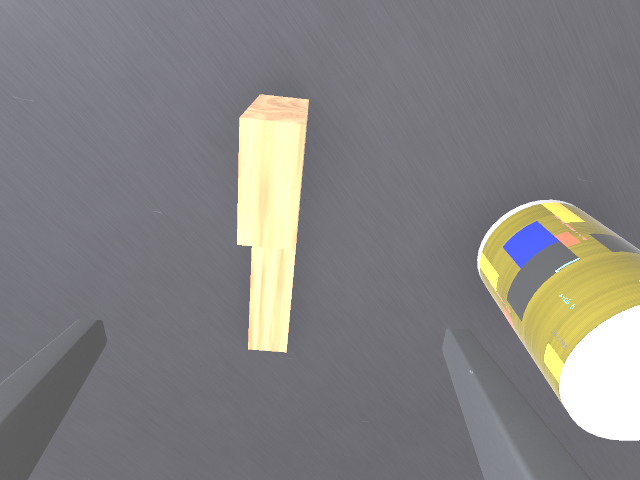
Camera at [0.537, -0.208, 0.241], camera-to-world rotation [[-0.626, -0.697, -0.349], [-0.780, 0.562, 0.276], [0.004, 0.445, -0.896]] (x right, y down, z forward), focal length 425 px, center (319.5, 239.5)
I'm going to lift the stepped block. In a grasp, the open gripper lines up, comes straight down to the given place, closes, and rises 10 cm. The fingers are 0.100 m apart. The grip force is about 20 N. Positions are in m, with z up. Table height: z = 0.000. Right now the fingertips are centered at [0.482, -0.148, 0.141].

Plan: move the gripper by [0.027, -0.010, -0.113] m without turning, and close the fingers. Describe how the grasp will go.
It's held firmly, and lifts cleanly.
